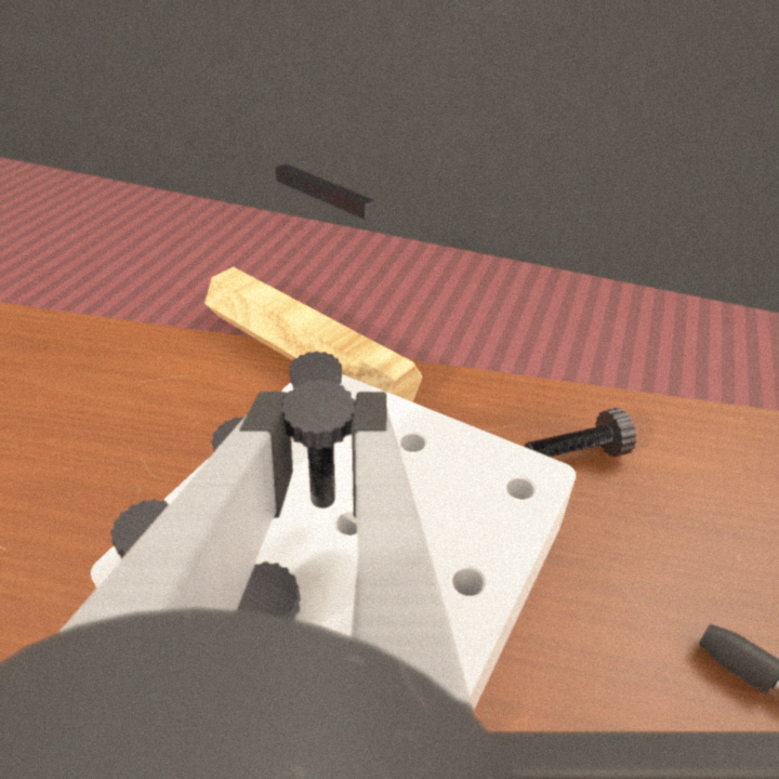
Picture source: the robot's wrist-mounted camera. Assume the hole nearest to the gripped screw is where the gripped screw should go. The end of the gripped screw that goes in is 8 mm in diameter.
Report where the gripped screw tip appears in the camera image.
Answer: (323, 498)
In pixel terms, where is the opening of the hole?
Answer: (350, 521)
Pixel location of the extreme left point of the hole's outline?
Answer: (335, 523)
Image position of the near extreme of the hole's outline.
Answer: (351, 534)
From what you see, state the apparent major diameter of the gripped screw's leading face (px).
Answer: 25 px
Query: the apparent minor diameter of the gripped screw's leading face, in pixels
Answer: 21 px
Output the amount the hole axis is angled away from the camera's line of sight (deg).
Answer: 37 degrees
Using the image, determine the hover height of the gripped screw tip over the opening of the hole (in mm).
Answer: 11 mm
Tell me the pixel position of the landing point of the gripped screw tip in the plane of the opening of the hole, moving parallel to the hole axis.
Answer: (325, 521)
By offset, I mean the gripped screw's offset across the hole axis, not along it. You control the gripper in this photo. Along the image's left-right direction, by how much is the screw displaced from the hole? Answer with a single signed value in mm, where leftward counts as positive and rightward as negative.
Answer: +8 mm
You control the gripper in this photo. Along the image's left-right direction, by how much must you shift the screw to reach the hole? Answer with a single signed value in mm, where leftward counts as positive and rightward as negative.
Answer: -8 mm
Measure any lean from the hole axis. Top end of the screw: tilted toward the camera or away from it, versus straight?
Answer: Toward
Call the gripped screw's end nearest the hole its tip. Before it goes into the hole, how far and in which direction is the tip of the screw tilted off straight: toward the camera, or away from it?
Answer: 4° away from the camera
